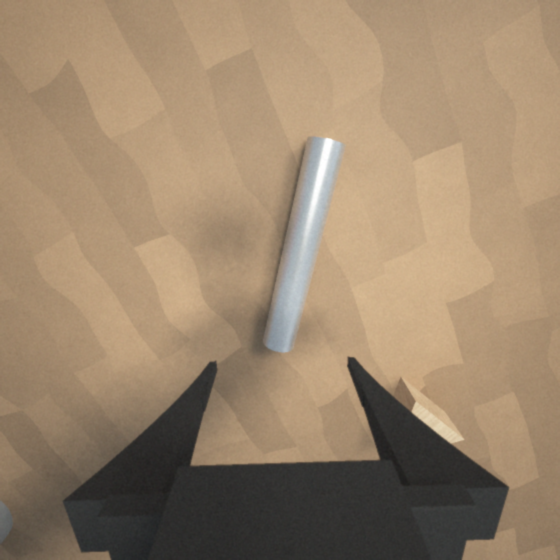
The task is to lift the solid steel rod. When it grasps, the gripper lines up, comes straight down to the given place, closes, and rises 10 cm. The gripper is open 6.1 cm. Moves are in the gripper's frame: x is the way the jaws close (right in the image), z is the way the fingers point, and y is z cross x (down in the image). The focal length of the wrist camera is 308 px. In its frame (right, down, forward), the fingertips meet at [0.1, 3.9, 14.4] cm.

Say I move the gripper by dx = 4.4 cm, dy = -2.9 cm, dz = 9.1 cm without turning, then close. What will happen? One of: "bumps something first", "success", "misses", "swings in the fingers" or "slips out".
bumps something first

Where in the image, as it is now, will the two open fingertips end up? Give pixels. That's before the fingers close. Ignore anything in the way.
[297, 253] and [381, 250]

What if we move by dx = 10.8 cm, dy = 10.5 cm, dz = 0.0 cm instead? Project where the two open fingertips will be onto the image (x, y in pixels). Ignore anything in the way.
[420, 514] and [525, 511]

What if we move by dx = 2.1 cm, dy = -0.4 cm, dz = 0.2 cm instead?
[261, 354] and [391, 350]

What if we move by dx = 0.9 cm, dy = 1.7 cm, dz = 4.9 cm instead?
[247, 341] and [343, 338]

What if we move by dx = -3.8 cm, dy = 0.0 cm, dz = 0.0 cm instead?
[135, 367] and [266, 363]

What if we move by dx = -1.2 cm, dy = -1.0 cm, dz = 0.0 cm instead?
[188, 347] and [321, 343]

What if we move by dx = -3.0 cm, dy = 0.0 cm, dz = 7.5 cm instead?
[193, 303] and [280, 300]

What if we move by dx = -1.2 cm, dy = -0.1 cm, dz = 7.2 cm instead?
[218, 303] and [307, 300]
